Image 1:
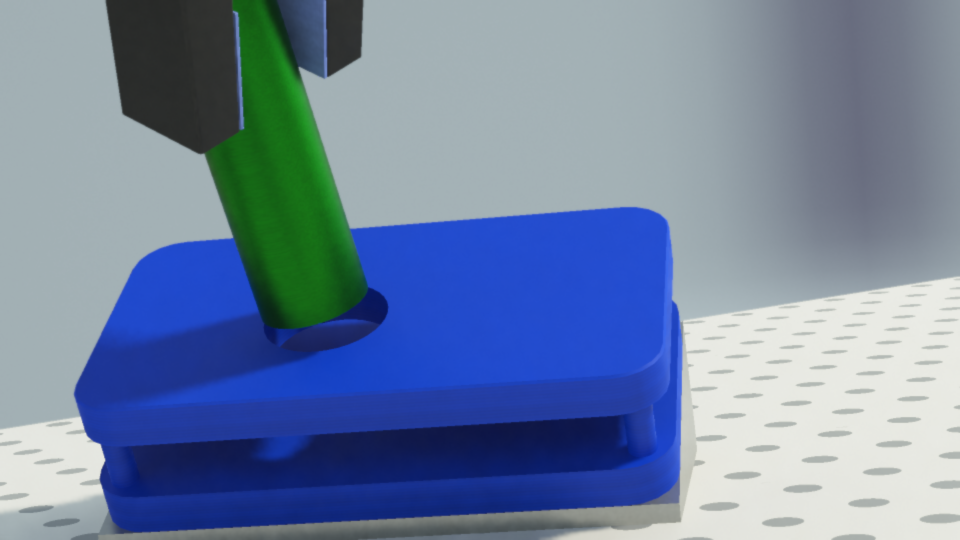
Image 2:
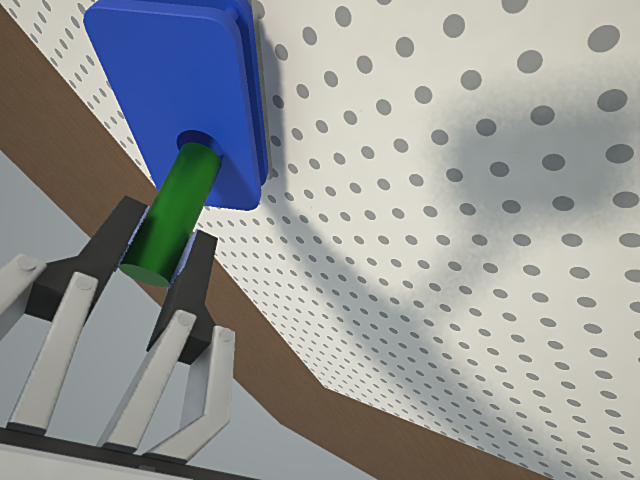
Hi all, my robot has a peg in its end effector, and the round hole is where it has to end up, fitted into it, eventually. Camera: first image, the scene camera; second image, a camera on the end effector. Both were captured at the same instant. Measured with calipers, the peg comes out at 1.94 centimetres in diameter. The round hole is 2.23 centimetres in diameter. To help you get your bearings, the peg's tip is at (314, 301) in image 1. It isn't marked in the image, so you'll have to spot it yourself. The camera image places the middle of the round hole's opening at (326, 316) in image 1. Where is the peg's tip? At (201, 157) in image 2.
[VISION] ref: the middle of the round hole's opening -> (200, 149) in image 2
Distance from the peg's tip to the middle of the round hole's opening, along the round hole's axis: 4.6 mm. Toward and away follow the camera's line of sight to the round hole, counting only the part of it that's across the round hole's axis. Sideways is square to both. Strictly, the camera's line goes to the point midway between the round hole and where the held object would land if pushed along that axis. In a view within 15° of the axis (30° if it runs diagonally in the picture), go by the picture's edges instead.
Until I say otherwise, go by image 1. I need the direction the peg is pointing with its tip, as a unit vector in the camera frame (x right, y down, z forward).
[0.26, 0.88, 0.40]
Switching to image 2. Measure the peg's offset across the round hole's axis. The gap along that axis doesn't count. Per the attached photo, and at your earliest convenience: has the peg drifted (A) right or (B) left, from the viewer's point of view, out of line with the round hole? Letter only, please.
A
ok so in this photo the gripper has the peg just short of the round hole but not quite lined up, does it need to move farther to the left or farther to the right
farther to the left
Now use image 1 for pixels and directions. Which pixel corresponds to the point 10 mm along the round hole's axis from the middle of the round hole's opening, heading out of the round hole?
(315, 268)
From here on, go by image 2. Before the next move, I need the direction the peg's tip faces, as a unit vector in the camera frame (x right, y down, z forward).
[0.21, -0.85, 0.48]
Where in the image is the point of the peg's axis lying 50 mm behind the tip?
(156, 250)
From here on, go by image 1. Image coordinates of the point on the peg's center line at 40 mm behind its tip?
(244, 90)
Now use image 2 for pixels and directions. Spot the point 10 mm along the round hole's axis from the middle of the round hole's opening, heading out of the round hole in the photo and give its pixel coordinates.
(193, 163)
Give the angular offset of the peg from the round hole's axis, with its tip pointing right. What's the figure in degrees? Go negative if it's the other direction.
0
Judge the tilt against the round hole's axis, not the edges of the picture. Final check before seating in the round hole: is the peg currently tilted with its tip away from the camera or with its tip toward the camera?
It is tilted with its tip 8° toward the camera.
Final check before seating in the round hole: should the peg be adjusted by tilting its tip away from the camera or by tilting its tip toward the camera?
It should be adjusted by tilting its tip 8° away from the camera.
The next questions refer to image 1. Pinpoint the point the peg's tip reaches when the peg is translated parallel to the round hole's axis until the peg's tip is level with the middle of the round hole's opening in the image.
(319, 323)
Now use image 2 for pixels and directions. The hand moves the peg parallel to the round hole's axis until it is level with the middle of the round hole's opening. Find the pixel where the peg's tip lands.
(204, 151)
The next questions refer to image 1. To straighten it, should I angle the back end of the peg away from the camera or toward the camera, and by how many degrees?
Toward the camera, 6 degrees
